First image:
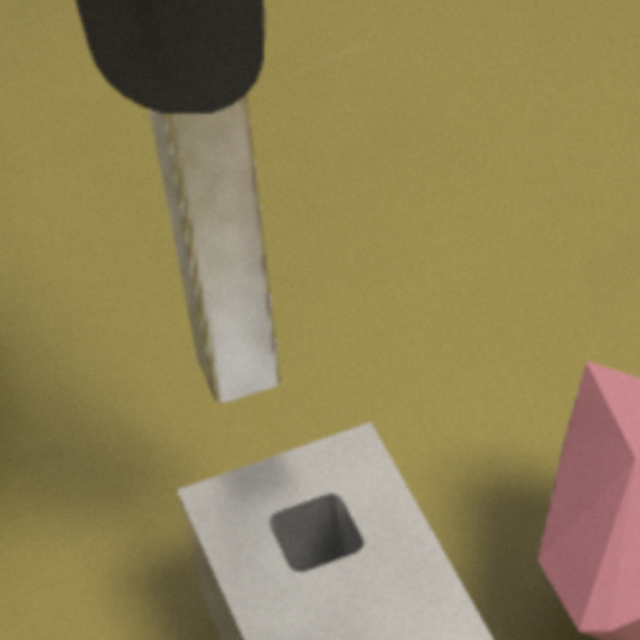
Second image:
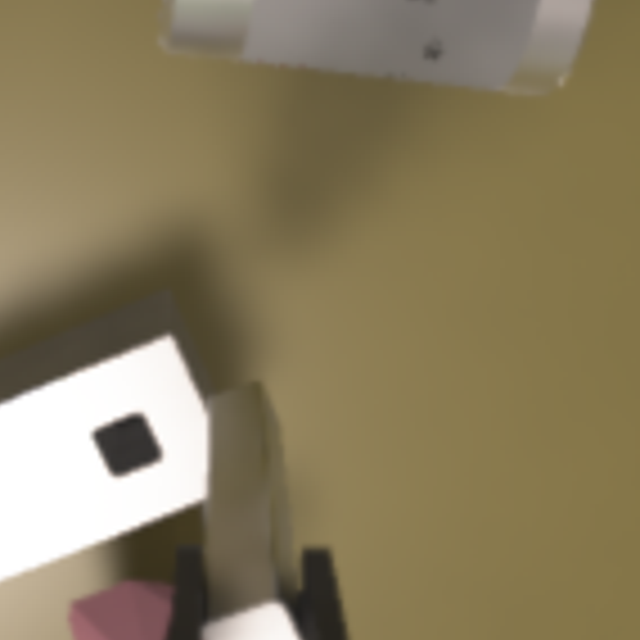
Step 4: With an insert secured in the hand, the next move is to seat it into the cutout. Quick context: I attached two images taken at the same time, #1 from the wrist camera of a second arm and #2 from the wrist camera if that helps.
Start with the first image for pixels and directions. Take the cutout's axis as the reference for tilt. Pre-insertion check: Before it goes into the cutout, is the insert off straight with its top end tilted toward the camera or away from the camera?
Its top end is tilted 3° toward the camera.

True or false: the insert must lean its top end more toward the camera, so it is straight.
False

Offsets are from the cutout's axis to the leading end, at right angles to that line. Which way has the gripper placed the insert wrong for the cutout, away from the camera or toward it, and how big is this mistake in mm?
Away from the camera, 24.3 mm.

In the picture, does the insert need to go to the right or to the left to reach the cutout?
It needs to go to the right.

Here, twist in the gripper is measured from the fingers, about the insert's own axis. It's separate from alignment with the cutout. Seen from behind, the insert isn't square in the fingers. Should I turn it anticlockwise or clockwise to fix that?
clockwise

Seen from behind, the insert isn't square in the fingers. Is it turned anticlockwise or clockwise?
anticlockwise
